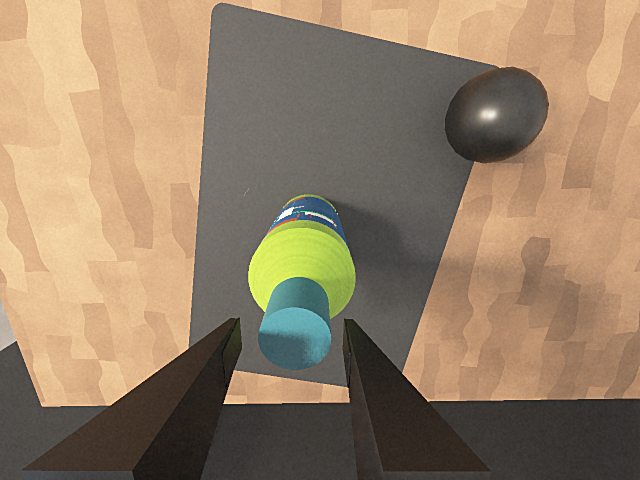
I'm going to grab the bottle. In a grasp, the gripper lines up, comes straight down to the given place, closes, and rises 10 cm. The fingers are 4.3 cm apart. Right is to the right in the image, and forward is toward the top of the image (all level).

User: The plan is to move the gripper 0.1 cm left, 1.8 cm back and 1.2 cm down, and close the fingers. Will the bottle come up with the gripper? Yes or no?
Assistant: No

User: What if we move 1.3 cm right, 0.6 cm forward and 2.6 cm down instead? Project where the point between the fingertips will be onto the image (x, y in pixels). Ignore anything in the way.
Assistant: (321, 292)

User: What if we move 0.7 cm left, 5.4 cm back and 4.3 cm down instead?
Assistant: (290, 365)

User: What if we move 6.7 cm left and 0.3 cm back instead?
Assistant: (134, 340)

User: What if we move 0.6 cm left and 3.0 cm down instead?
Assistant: (286, 298)

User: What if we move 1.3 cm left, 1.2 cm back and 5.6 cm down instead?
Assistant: (280, 295)

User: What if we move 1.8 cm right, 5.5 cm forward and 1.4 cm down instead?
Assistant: (336, 198)

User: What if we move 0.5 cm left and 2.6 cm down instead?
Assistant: (287, 302)

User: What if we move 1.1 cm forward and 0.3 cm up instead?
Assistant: (290, 313)
